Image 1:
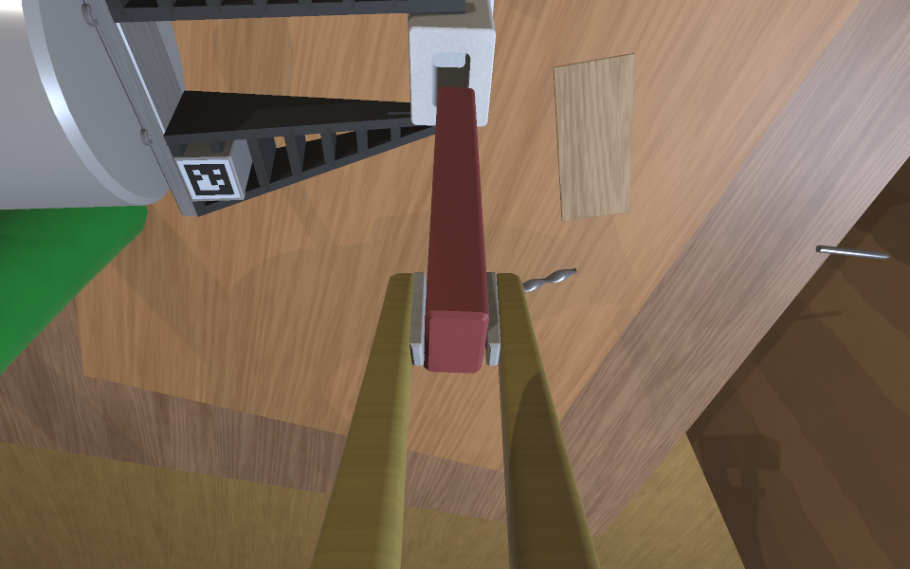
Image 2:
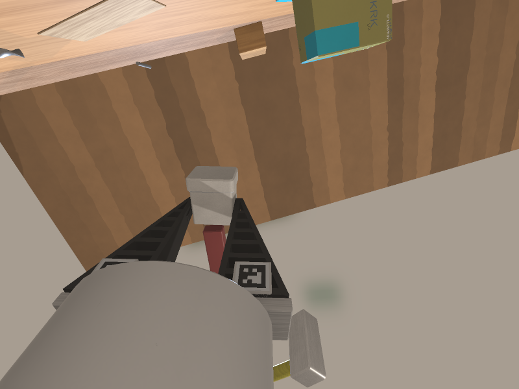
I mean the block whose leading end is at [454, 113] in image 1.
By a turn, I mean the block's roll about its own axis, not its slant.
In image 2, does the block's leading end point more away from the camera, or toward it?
toward
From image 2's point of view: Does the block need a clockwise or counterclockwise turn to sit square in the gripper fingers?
clockwise
